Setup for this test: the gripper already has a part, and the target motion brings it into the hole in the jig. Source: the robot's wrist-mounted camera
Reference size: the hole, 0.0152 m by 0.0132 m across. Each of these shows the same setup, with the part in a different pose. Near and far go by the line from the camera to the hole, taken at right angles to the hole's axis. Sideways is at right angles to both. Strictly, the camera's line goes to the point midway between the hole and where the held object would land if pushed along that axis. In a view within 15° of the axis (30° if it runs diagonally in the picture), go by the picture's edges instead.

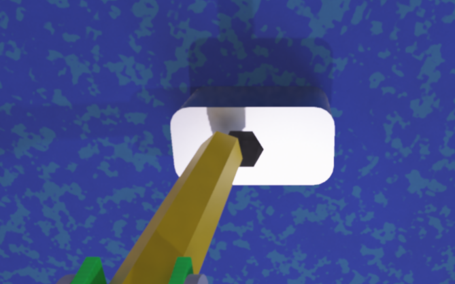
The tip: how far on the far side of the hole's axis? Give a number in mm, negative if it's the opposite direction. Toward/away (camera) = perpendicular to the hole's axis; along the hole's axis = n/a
-1.4
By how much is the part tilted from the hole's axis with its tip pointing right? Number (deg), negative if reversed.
2
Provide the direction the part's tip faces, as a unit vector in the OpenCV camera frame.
[0.03, -0.41, 0.91]

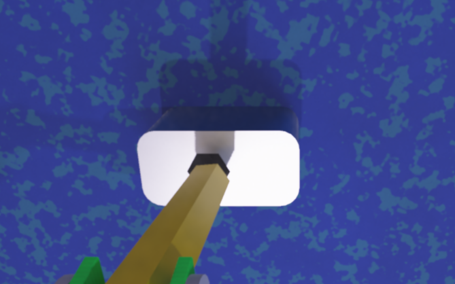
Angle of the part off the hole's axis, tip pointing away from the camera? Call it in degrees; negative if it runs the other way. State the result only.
7
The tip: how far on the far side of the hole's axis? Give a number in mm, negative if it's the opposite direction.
-1.7
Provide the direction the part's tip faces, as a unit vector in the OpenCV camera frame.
[-0.02, -0.28, 0.96]

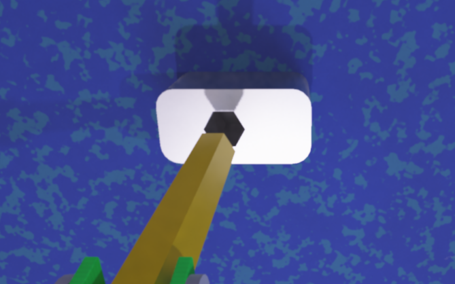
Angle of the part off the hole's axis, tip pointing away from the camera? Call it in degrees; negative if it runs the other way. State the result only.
0
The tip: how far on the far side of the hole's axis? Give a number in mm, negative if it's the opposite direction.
0.0
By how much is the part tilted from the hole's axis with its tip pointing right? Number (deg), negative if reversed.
0
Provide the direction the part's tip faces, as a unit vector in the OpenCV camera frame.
[0.00, -0.41, 0.91]

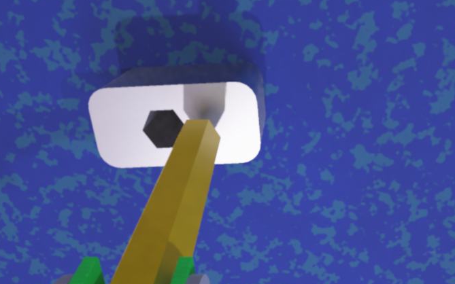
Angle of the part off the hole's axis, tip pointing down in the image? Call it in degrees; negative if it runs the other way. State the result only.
-2
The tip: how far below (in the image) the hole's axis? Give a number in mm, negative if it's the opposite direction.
-0.8
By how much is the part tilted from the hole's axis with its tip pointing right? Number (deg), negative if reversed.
-3
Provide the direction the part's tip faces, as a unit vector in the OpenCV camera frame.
[-0.05, -0.46, 0.89]

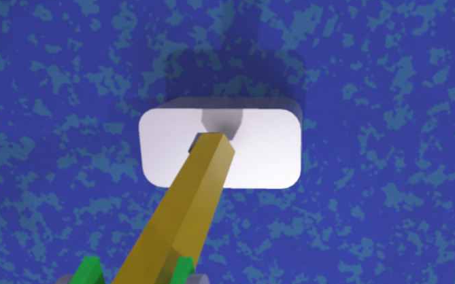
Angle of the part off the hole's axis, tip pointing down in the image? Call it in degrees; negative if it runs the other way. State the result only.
-6
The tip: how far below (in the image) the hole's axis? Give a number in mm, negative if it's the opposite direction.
-3.2
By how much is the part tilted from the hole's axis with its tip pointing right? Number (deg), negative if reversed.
-2
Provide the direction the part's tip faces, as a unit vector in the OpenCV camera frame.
[0.00, -0.41, 0.91]

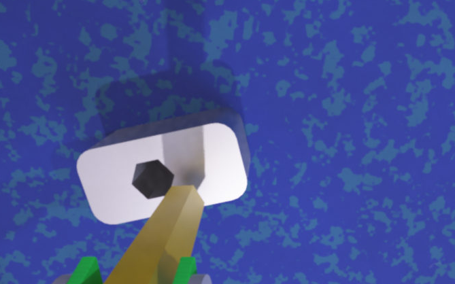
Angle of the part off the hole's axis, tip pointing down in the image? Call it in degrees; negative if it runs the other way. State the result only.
8
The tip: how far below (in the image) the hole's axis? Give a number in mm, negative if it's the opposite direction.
5.0
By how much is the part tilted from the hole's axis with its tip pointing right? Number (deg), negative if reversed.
-4
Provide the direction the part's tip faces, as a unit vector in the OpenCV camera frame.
[-0.13, -0.20, 0.97]

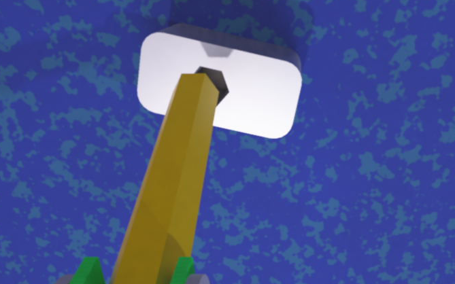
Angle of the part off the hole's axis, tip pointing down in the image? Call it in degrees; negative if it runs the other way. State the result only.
-14
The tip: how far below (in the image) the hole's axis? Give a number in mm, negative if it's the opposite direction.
-4.1
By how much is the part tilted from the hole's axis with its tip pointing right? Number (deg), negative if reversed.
-3
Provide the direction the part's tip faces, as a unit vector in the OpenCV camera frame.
[-0.04, -0.62, 0.78]
